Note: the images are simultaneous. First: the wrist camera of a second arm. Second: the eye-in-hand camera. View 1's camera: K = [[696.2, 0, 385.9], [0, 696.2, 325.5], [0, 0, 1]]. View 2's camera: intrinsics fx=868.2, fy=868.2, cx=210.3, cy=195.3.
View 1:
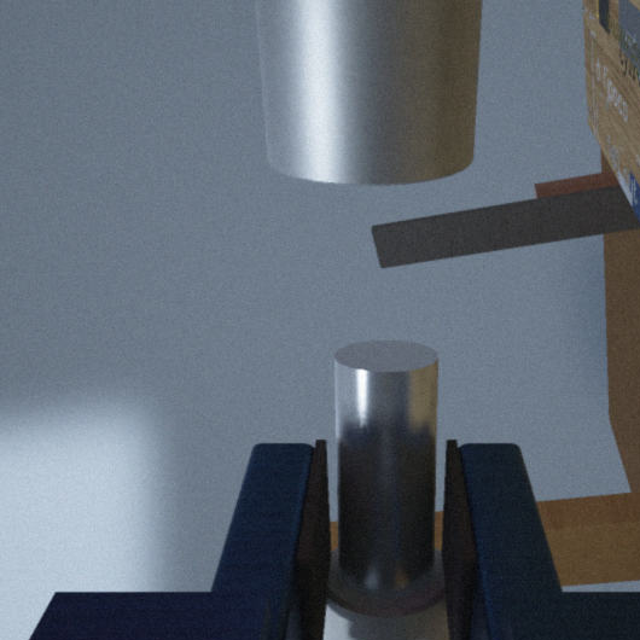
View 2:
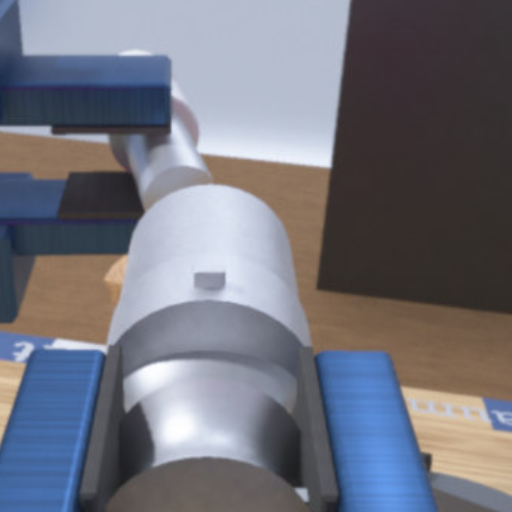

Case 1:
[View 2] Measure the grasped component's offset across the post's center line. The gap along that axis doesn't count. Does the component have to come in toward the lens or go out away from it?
out
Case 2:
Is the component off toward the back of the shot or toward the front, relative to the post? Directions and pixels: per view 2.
Toward the front
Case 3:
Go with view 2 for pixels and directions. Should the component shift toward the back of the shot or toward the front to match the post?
Toward the back
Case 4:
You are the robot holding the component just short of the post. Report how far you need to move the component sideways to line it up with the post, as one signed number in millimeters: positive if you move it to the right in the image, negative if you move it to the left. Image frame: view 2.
-1 mm
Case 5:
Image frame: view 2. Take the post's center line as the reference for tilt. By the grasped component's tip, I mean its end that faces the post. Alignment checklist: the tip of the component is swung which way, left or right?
right
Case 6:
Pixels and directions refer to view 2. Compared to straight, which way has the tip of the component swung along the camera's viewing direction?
Away from the camera
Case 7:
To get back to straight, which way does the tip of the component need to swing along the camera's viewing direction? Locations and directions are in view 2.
Toward the camera
